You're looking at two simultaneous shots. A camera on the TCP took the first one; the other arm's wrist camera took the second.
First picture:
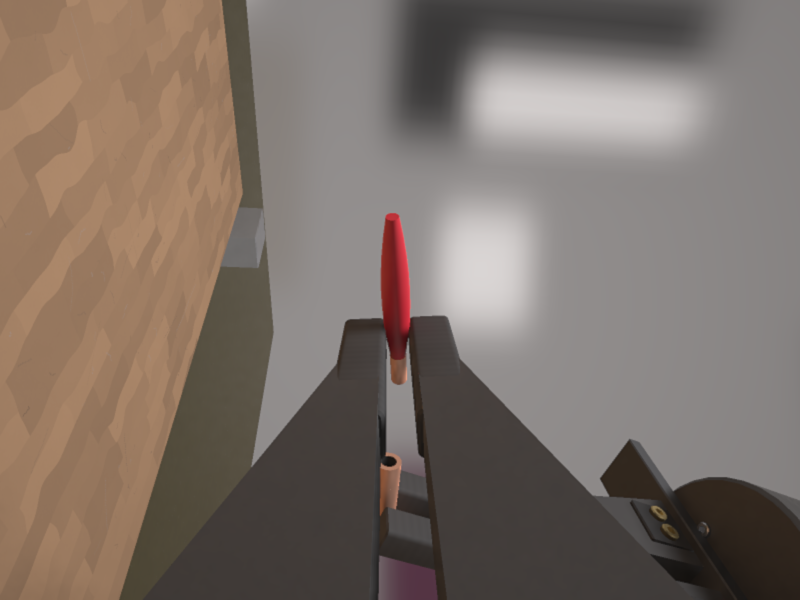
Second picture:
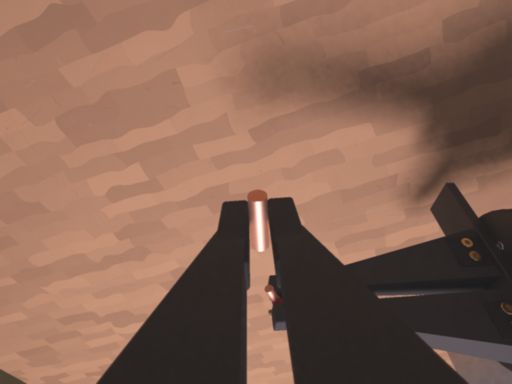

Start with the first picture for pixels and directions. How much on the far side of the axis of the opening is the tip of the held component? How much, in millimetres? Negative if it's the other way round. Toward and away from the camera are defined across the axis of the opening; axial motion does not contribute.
-2.4

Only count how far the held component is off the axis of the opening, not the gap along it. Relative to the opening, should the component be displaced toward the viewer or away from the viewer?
Away from the viewer

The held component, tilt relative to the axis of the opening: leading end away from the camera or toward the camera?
away

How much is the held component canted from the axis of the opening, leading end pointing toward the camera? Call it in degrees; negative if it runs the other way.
-16.8

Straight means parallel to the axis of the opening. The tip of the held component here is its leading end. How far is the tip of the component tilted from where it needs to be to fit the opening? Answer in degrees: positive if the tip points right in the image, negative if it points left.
+5.8°

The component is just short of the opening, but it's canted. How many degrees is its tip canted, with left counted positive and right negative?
-5.8°

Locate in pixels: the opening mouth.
(388, 461)

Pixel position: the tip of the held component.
(399, 379)

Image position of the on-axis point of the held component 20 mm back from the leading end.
(396, 317)

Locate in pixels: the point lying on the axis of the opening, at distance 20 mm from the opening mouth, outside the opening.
(395, 398)

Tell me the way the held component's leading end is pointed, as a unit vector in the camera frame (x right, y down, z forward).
[0.03, 0.76, 0.65]

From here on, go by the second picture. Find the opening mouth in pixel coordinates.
(260, 244)

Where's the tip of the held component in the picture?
(268, 288)

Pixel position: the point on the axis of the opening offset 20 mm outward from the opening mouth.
(262, 278)

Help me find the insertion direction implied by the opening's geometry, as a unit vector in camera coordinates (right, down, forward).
[-0.05, -0.79, -0.62]

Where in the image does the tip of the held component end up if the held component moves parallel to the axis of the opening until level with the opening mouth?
(266, 244)

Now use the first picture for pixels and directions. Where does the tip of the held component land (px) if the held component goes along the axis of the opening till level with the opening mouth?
(389, 467)

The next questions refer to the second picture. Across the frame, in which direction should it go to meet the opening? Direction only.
left

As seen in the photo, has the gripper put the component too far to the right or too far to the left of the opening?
It has put it too far to the right.
